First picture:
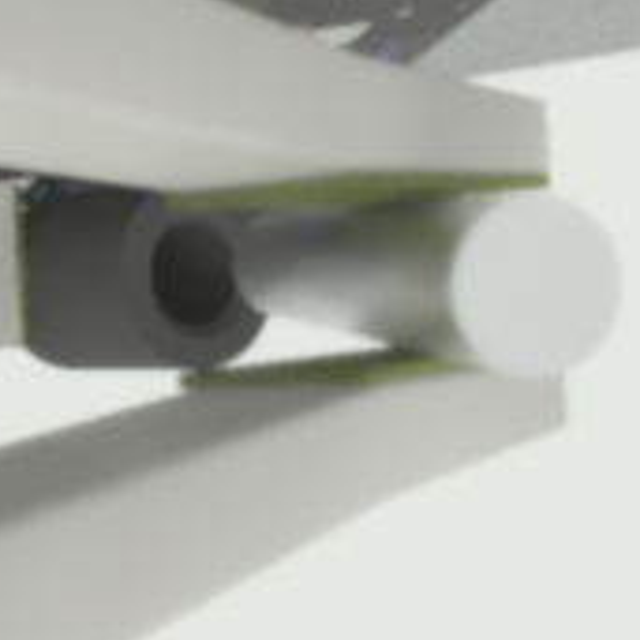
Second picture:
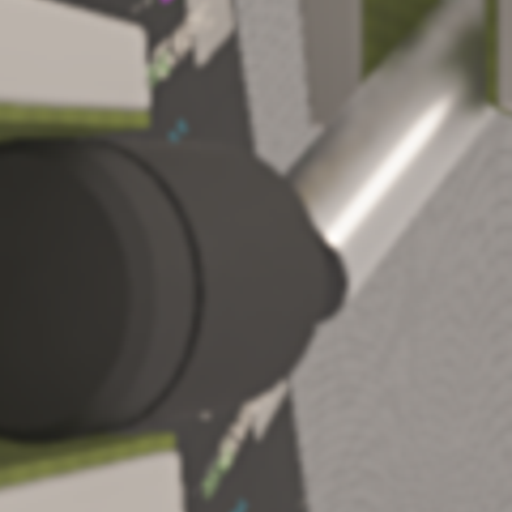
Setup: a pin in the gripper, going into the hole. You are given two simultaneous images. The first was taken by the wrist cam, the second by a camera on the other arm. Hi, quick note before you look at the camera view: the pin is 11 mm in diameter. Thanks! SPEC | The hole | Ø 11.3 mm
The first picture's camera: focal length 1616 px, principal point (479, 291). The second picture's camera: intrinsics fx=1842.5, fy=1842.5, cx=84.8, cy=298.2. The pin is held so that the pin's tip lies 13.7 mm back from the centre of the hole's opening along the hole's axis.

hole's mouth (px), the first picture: (201, 272)
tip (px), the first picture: (288, 262)
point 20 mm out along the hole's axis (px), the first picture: (332, 264)
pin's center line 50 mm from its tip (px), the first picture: (454, 278)
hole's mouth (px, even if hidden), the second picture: (205, 277)
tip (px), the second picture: (287, 269)
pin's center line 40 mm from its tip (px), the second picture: (462, 59)
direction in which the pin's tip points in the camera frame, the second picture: [-0.50, 0.52, -0.69]
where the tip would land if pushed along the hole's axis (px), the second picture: (200, 276)
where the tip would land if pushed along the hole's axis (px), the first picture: (200, 268)
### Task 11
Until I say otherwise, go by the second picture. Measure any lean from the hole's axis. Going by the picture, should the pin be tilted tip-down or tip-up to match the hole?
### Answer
tip-up
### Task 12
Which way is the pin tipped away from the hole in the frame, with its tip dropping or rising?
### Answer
dropping
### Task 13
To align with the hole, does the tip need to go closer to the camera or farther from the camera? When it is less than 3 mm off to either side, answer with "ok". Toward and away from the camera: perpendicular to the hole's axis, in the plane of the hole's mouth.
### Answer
ok
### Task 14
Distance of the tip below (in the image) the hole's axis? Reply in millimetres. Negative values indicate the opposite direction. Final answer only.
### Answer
0.0
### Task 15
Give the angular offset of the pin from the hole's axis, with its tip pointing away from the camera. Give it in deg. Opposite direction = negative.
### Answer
3
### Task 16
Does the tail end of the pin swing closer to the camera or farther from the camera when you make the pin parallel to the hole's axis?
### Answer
farther
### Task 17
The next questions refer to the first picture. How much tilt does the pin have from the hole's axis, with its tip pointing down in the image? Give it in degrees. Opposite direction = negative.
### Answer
-2
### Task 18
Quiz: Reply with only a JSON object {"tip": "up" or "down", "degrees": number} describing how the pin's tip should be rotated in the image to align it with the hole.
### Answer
{"tip": "down", "degrees": 2}
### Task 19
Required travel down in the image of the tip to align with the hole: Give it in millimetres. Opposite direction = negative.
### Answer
0.4
